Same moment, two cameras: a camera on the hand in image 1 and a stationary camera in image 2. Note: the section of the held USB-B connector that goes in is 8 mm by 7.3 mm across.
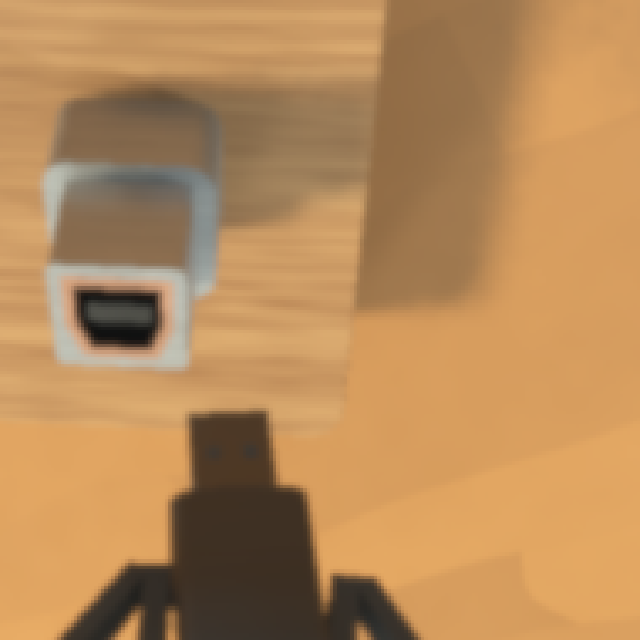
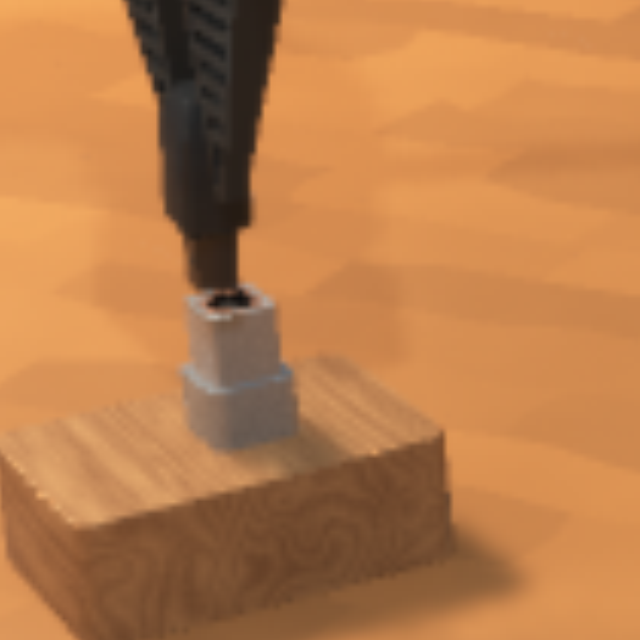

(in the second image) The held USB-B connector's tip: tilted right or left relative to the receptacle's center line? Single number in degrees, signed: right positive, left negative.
-3.0
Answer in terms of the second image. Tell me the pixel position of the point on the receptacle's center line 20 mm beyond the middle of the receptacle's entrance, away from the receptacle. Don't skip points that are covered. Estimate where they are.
[217, 194]
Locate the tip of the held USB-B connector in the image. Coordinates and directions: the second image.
[211, 282]
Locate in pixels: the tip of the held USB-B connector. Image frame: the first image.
[226, 435]
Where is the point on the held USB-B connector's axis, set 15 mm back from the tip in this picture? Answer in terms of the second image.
[207, 204]
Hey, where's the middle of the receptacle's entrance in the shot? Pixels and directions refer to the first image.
[119, 319]
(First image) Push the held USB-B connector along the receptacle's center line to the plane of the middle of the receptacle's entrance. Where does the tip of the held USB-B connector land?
[231, 375]
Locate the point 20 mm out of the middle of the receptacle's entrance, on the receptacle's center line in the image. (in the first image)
[96, 470]
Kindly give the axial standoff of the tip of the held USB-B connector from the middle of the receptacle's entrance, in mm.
8
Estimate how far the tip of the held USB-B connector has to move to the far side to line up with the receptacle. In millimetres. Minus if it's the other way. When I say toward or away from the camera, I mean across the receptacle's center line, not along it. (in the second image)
13
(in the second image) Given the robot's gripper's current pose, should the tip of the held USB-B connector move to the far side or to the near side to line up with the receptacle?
far side
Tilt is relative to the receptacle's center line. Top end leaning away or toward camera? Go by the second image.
toward
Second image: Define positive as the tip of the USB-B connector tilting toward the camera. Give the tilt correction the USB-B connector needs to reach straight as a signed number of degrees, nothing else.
7.4
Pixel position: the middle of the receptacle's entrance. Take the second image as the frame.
[229, 301]
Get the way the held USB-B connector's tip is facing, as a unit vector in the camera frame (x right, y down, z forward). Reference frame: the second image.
[0.06, 0.92, 0.39]
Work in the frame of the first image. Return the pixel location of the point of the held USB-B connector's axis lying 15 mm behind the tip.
[239, 552]
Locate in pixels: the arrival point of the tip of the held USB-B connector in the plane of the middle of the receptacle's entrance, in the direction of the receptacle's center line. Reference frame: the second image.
[216, 328]
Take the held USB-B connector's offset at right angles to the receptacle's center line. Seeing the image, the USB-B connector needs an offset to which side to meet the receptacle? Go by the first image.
The left
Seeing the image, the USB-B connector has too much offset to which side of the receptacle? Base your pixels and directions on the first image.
The right
